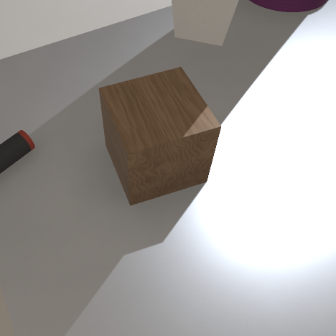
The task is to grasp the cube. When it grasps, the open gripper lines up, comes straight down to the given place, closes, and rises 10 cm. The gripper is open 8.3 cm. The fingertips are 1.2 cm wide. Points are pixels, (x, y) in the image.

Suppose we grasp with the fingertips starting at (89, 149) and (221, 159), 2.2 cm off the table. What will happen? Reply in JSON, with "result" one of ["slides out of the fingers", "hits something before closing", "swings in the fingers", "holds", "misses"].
{"result": "holds"}
